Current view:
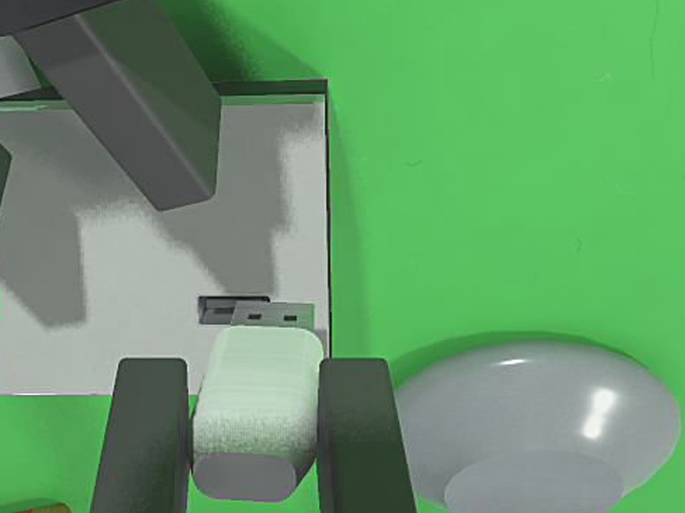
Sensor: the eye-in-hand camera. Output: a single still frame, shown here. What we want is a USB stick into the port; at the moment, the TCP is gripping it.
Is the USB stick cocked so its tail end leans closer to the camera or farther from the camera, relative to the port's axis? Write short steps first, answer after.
Leading end at (275, 314)
30 mm back along its center line: (255, 419)
If it were straight, that would be at (262, 390)
The difference has a component of 30.8 px farther from the camera
At about 7.65 px/mm, that's 30.8 / 7.65 = 4.0 mm
Its tail end leans asin(4.0 / 30) = 8° that way, so its leading end points closer to the camera
Answer: farther
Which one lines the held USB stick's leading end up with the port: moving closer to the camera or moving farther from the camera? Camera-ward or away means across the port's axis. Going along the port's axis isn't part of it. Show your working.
Leading end at (275, 314), port at (233, 310)
Gap along the axis ≈ 17.4 mm
Pushed straight in, it lands at (281, 283)
Its miss has a component of 37.5 px closer to the camera
Scale that way ≈ 5.56 px/mm
Offset = 37.5 / 5.56 = 6.7 mm
Answer: farther
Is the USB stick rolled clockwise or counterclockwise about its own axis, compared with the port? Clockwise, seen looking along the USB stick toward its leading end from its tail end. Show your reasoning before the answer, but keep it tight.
Across its leading end, its midline runs from (237, 313) to (314, 316)
Matched to the port, that would run from (237, 314) to (314, 315)
So it's rolled about 2° clockwise
Answer: clockwise
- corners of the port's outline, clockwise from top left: (197, 296), (269, 295), (270, 324), (198, 324)
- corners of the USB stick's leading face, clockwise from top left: (236, 299), (314, 302), (314, 329), (237, 326)
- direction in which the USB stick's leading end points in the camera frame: [0.11, -0.29, 0.95]
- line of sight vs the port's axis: 18°
